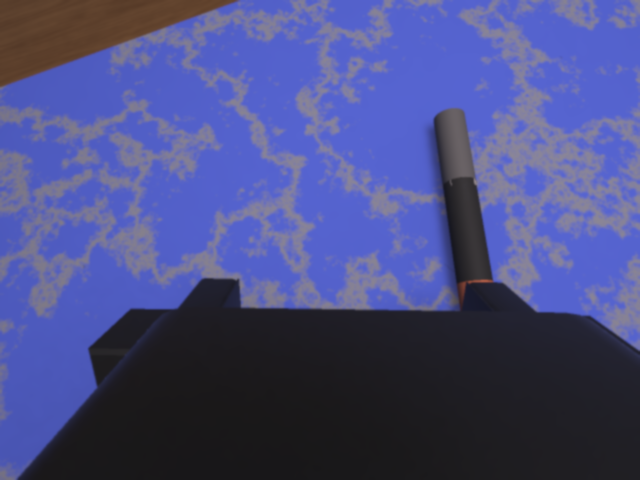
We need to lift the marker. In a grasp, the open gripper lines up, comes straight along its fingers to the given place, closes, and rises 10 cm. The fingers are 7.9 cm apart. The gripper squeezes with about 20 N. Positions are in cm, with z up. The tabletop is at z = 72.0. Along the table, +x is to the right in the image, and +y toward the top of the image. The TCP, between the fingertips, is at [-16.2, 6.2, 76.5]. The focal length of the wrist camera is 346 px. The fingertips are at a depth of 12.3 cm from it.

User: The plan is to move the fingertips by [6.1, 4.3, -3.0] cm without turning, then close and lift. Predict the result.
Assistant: It's held firmly, and lifts cleanly.

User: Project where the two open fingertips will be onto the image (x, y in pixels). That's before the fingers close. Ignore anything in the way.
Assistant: [389, 218] and [556, 220]
